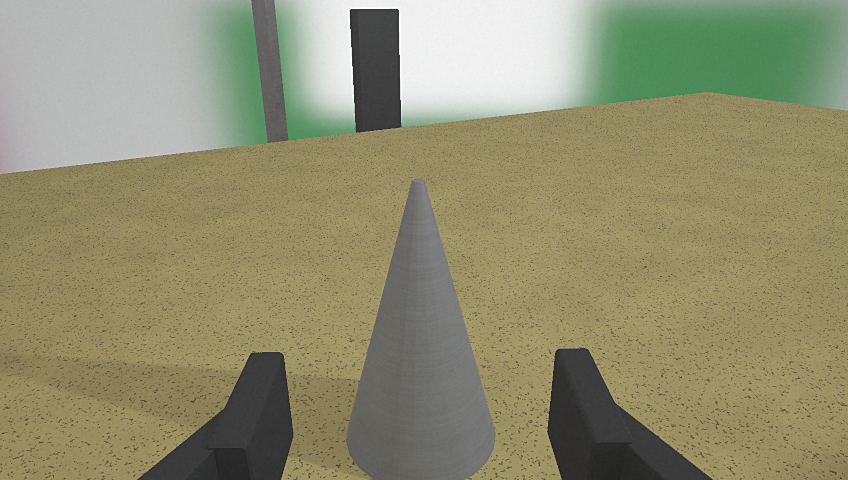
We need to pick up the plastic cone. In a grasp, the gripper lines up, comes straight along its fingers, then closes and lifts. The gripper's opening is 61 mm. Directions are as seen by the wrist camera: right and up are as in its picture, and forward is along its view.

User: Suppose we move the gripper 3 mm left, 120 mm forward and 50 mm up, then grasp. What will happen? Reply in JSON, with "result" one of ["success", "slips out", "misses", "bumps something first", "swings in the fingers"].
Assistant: {"result": "slips out"}

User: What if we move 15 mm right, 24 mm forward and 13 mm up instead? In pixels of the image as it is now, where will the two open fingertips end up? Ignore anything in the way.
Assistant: [364, 324] and [584, 321]

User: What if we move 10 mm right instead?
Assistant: [333, 395] and [594, 392]

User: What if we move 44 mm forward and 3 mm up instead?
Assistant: [323, 346] and [518, 343]

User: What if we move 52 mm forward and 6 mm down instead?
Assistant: [328, 370] and [514, 368]
